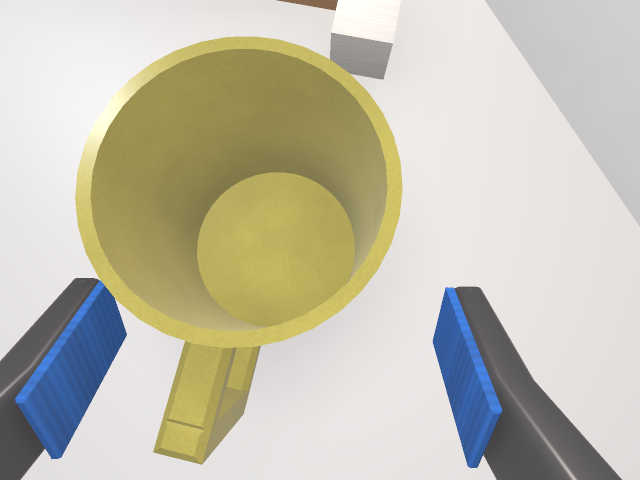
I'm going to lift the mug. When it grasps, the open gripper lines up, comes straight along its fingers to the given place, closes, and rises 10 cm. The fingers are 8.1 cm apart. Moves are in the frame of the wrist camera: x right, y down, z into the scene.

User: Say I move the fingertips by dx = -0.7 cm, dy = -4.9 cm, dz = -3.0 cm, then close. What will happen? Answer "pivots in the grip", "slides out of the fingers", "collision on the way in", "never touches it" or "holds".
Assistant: never touches it

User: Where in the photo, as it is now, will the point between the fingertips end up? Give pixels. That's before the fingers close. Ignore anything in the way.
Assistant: (223, 66)
